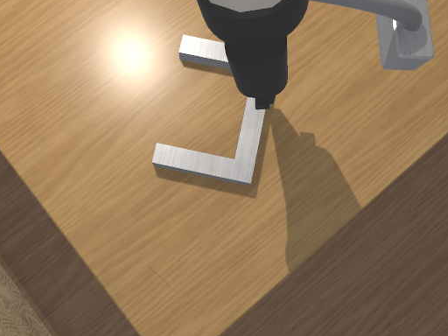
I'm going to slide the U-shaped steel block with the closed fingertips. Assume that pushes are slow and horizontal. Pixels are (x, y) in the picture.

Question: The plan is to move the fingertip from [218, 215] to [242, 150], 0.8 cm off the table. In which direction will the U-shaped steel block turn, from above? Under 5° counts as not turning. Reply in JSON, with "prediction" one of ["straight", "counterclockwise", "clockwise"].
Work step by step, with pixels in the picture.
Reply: In the picture, it goes mostly up.
The center of mass is at [228, 111].
The push's line passes right of the center of mass.
Pushing up, right of the center of mass, turns it counterclockwise.
Answer: {"prediction": "counterclockwise"}
